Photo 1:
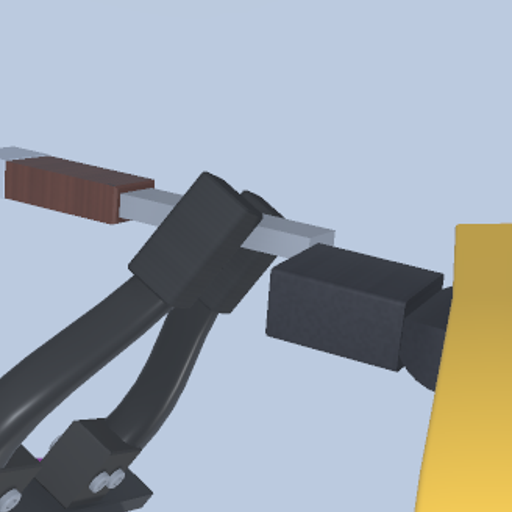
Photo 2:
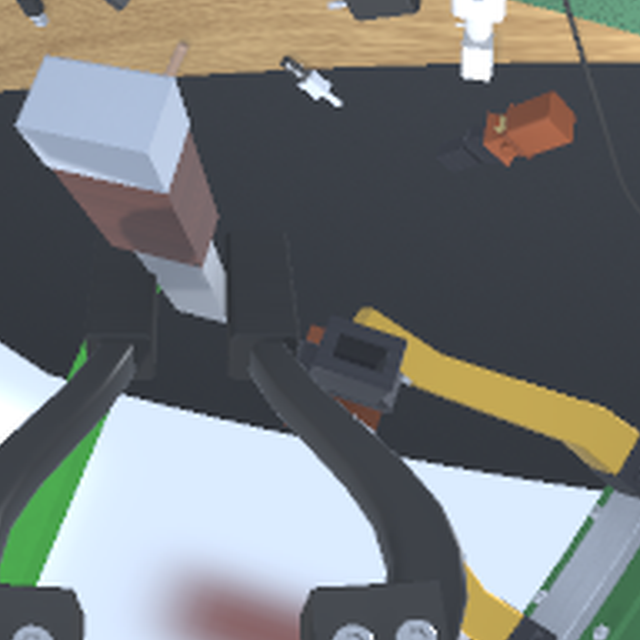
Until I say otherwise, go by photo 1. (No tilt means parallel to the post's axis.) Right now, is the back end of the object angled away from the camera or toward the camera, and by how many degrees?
Away from the camera, 3 degrees

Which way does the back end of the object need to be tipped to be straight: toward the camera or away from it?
The back end needs to be tipped toward the camera.

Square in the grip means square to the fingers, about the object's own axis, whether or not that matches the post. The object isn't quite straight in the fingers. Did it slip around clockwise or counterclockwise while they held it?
It slipped around clockwise, 17 degrees.

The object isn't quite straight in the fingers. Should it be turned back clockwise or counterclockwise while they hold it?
It should be turned back counterclockwise, 17 degrees.

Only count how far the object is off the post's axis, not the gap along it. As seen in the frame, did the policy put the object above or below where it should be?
Below

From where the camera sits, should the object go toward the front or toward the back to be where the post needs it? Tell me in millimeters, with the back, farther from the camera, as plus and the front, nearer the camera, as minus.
+32 mm

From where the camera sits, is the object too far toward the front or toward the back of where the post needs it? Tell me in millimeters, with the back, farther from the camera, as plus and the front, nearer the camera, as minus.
-32 mm

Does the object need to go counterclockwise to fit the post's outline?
No

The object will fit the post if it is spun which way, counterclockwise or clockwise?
clockwise
